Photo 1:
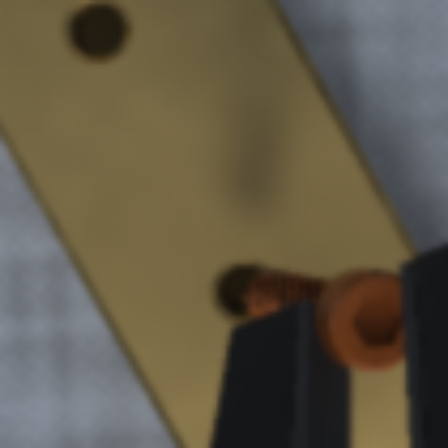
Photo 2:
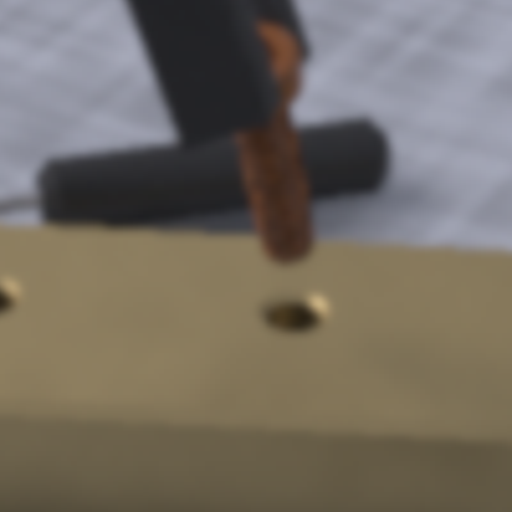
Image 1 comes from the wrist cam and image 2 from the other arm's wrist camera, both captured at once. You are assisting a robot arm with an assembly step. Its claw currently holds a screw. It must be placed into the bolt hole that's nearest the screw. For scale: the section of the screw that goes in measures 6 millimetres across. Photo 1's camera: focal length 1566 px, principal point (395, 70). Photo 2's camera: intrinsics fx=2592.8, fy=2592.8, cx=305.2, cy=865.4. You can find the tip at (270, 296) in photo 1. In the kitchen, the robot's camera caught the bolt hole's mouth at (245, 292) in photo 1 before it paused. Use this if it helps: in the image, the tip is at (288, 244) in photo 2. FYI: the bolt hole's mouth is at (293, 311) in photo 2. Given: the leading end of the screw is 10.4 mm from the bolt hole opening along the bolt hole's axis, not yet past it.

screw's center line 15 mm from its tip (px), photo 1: (323, 308)
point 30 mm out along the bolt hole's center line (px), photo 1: (247, 332)
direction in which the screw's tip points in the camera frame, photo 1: [-0.42, 0.05, 0.91]
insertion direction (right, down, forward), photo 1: [-0.10, 0.01, 0.99]
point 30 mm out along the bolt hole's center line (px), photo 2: (299, 65)
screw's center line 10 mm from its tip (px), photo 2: (276, 181)
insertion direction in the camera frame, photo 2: [-0.02, 0.68, 0.73]
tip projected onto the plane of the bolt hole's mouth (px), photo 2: (286, 325)
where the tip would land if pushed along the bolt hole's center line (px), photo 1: (268, 284)
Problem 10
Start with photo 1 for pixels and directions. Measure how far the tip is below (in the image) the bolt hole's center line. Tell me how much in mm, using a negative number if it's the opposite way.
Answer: -1
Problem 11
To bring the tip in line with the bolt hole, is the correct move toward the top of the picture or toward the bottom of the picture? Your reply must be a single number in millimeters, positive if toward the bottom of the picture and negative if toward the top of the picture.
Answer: +1
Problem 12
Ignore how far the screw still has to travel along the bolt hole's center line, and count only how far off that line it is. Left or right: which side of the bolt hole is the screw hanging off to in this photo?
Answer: right
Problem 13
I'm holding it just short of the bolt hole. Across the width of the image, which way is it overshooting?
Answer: To the right.
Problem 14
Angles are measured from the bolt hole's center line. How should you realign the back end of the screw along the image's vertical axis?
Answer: Tilt it down
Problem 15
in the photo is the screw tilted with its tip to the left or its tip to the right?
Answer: left
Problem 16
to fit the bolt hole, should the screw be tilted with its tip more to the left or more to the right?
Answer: right
